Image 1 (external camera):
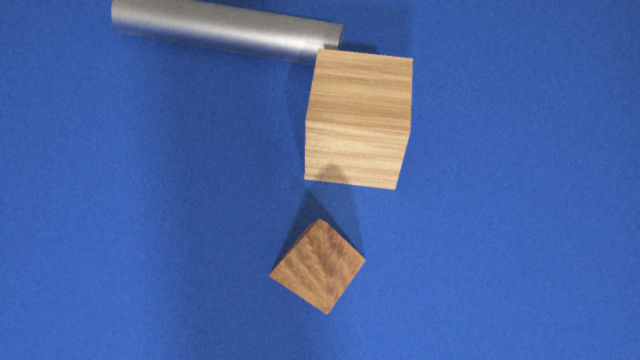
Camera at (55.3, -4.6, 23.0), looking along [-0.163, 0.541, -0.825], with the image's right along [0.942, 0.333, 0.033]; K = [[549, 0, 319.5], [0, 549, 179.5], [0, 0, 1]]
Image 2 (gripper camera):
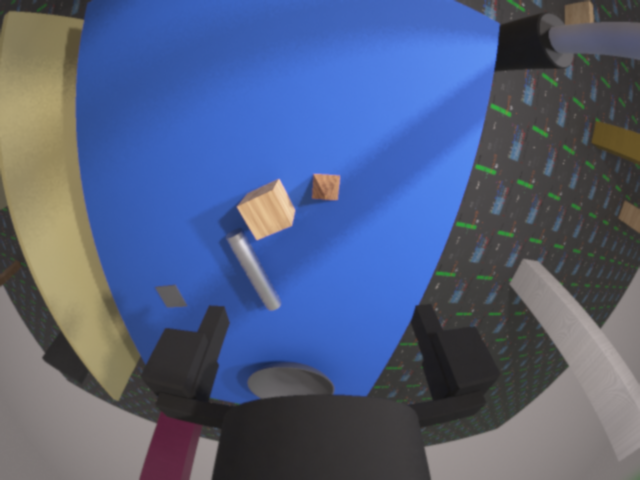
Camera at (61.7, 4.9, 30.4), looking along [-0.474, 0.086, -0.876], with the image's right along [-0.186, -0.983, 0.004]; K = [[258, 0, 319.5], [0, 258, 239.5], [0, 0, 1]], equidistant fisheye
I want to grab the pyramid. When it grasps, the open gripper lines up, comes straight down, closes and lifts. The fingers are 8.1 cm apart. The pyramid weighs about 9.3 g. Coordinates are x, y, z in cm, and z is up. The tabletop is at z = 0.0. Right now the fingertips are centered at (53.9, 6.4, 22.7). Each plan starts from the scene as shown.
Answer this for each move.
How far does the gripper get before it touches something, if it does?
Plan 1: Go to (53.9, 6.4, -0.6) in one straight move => About 20.2 cm
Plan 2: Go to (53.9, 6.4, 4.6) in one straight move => All the way
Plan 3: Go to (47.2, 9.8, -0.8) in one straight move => About 19.0 cm
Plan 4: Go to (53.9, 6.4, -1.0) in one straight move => About 20.2 cm
